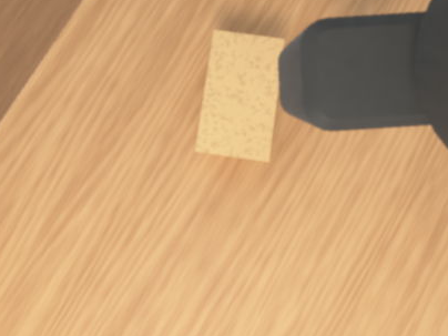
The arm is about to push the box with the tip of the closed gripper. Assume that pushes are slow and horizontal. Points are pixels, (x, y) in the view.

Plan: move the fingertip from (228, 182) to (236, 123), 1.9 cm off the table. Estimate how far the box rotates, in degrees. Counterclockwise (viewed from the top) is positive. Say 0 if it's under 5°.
0
